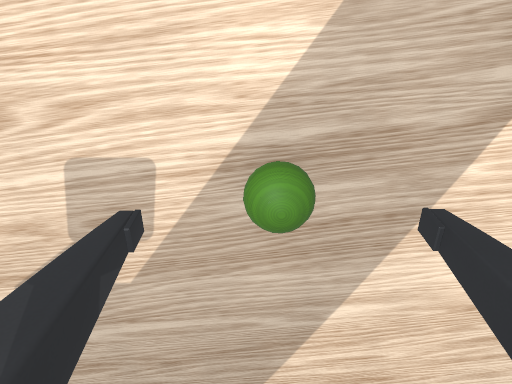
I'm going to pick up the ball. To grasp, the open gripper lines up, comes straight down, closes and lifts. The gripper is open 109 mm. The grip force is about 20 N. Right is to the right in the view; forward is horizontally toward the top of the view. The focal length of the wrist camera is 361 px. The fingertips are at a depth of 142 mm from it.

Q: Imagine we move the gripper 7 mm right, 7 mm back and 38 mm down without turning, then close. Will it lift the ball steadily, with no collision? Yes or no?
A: Yes
